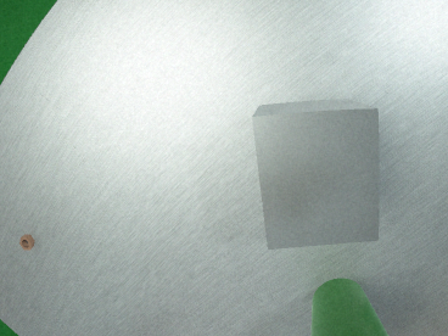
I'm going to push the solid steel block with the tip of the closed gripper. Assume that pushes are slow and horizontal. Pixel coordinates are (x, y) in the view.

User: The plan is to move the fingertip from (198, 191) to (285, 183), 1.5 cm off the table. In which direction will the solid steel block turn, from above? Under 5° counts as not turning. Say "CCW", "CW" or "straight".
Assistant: CCW
